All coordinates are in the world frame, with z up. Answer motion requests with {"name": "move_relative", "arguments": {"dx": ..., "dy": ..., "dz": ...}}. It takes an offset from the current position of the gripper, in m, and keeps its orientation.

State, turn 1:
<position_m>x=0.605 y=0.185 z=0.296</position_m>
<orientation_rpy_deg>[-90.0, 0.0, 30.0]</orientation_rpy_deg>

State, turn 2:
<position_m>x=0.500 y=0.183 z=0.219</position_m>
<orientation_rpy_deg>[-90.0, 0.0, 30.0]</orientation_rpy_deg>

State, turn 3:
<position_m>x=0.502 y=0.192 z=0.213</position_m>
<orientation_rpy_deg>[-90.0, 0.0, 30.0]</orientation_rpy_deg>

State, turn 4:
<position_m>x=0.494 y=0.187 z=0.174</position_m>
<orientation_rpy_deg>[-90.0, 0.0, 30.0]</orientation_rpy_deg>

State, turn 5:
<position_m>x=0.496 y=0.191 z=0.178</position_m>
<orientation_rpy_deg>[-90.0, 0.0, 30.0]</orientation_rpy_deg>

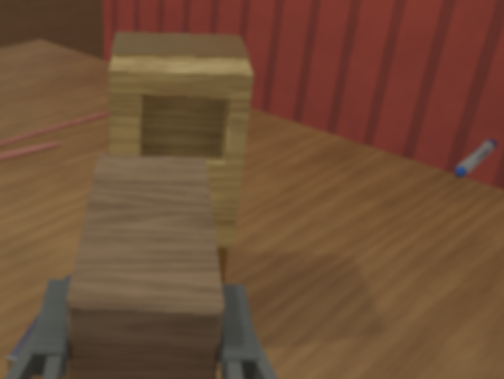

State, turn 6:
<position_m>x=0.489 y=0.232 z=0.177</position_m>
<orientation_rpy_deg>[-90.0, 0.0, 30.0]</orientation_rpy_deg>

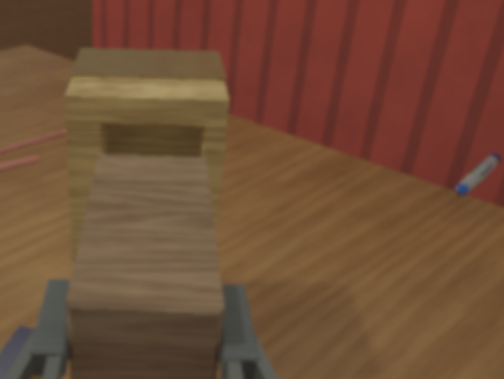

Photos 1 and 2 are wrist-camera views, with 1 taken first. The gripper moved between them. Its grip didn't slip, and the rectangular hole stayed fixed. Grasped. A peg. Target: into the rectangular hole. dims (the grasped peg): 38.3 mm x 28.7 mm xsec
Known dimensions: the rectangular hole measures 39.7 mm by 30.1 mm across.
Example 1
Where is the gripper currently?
x=0.489 y=0.232 z=0.177

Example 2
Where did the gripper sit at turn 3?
x=0.502 y=0.192 z=0.213
